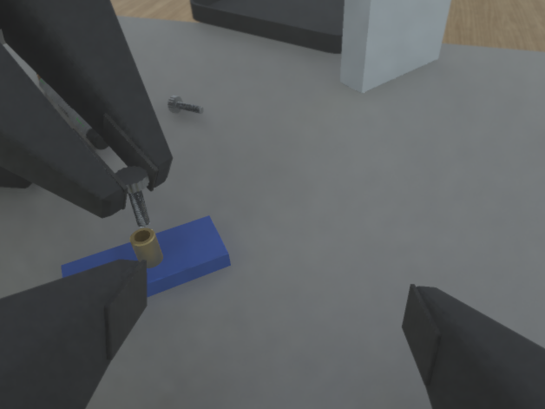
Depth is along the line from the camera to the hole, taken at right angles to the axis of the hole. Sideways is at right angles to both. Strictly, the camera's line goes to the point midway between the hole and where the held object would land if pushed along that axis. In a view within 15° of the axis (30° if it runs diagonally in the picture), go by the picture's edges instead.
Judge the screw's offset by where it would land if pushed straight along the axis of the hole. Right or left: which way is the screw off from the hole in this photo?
It's off to the right.
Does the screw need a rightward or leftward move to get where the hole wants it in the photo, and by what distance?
Leftward, 2 mm
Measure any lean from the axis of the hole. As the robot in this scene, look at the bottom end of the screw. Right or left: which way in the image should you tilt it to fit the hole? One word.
right
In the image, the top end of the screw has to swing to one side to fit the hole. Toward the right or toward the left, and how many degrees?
Toward the left, 4°
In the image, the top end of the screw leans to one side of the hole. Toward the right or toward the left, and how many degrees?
Toward the right, 4°
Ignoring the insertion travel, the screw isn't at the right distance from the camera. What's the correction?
Move it farther from the camera.
